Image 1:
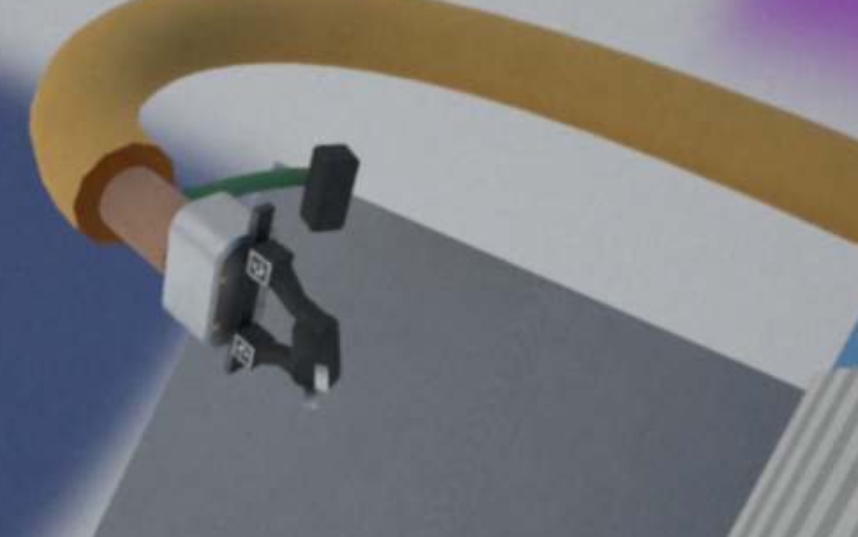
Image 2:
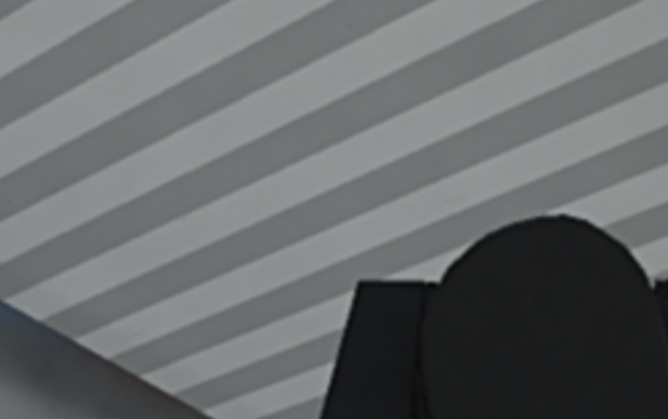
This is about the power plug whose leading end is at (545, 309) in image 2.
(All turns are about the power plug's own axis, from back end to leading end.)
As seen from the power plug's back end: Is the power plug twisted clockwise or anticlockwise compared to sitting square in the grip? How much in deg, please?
Anticlockwise, 13°
